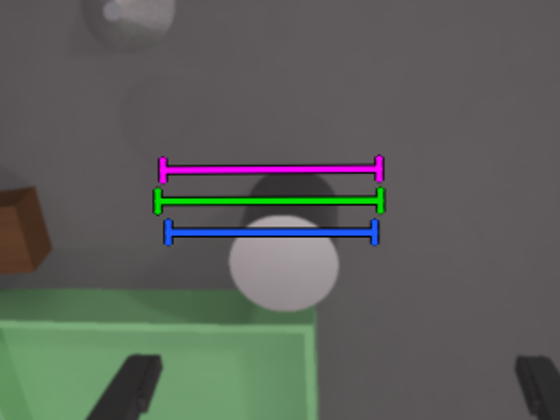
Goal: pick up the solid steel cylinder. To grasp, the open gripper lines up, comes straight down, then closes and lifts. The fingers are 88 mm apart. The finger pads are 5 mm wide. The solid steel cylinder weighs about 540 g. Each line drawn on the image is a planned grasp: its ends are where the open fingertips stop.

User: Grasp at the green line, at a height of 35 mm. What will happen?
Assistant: It slips out as the fingers close.
